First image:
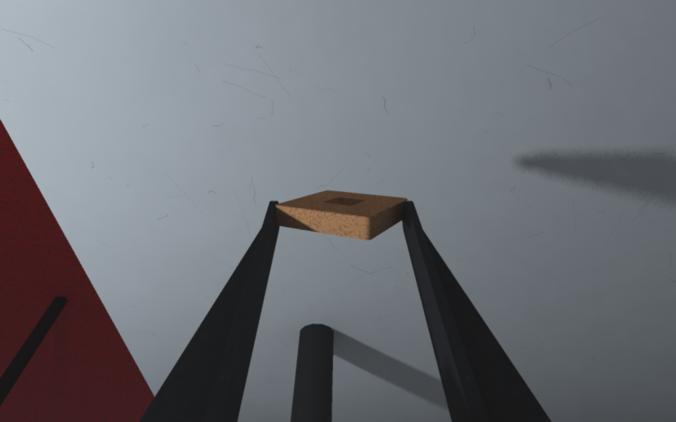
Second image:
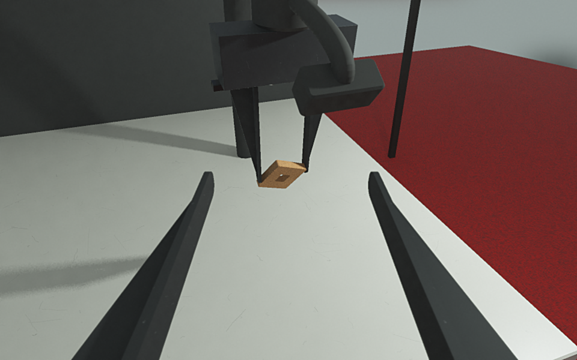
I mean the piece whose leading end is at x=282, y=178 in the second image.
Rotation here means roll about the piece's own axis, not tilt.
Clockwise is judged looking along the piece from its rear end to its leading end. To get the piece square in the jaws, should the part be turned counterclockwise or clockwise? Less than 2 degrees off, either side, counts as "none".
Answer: clockwise

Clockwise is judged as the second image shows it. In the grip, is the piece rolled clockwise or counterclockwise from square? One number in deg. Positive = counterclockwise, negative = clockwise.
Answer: -29

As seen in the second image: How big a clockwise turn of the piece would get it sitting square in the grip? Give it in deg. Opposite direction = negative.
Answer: -29
